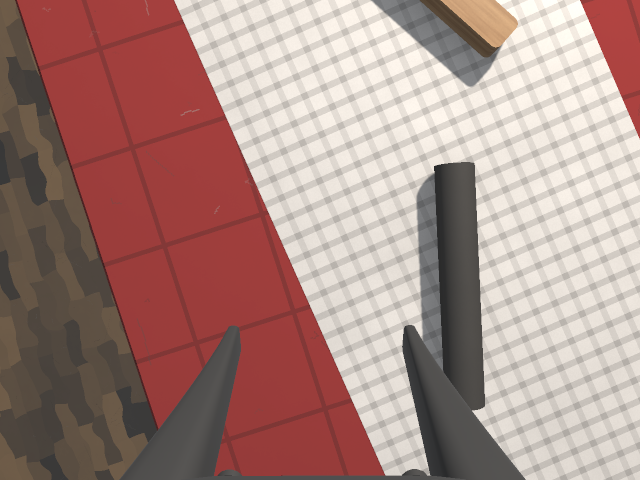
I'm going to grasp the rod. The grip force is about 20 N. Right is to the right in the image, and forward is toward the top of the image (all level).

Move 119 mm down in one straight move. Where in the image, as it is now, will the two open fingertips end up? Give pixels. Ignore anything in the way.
(274, 292) and (368, 292)

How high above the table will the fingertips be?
8 mm

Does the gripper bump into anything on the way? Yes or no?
No
